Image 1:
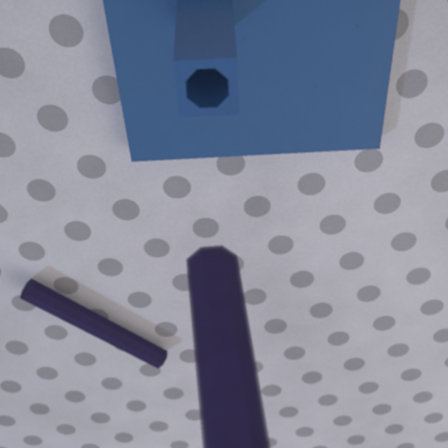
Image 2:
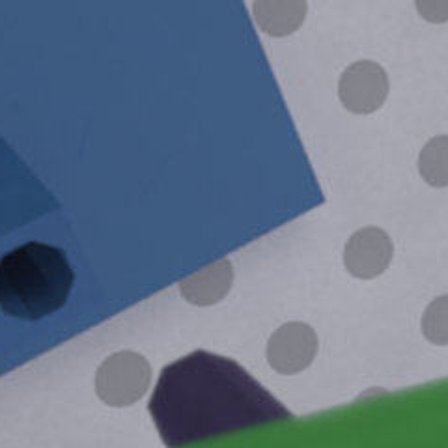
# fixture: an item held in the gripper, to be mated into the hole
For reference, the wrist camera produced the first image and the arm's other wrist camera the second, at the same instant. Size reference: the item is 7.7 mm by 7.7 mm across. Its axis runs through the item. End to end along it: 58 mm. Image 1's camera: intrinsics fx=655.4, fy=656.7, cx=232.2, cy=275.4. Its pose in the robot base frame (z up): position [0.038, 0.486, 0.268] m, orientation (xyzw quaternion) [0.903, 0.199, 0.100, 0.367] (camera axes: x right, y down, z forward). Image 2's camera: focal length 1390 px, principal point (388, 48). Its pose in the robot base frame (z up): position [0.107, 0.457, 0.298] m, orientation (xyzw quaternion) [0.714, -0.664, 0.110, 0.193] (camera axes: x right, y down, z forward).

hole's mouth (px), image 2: (33, 281)
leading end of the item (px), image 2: (198, 400)
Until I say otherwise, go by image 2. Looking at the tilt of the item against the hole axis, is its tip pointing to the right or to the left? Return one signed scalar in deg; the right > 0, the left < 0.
+2
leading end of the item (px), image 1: (212, 264)
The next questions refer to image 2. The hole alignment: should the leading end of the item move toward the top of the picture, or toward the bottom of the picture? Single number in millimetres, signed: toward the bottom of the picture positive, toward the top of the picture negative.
+2.2
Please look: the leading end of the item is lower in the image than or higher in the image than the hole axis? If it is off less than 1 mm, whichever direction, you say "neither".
higher
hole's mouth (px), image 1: (207, 88)
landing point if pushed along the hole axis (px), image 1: (209, 114)
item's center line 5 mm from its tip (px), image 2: (216, 419)
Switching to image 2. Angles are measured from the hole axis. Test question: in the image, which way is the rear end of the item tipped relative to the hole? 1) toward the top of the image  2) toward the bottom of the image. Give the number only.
1
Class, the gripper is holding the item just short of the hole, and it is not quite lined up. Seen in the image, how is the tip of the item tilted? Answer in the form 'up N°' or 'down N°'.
down 4°
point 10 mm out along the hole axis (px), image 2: (51, 309)
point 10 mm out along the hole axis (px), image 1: (207, 116)
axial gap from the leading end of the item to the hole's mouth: 43.5 mm
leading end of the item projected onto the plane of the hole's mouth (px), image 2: (81, 255)
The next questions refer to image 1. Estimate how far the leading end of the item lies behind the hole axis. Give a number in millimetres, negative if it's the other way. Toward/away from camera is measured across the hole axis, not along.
+5.6
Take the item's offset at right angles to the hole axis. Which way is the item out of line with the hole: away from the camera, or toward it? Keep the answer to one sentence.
It is out of line away from the camera.
